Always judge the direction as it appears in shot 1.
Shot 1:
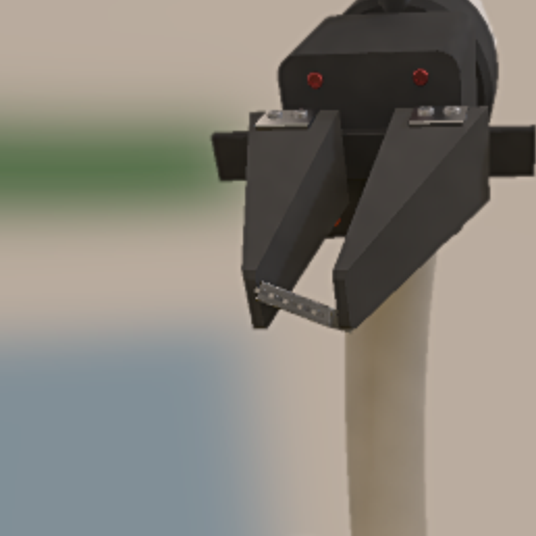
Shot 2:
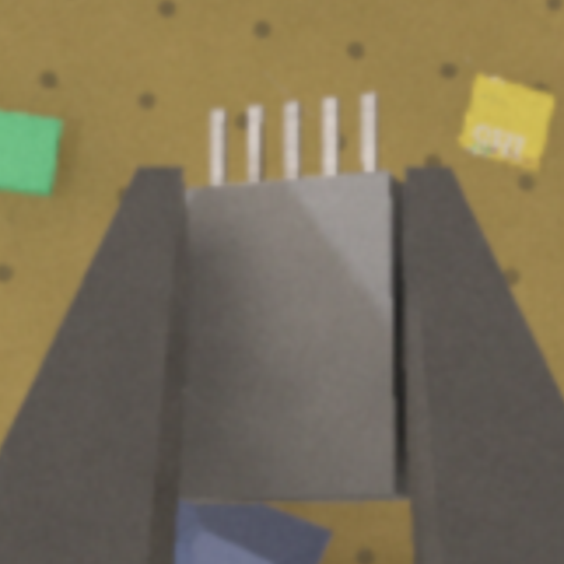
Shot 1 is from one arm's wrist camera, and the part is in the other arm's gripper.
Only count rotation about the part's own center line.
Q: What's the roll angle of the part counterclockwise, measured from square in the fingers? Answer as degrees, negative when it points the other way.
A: -20.1
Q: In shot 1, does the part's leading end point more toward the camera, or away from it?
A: Toward
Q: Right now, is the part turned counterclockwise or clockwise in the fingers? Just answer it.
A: Clockwise
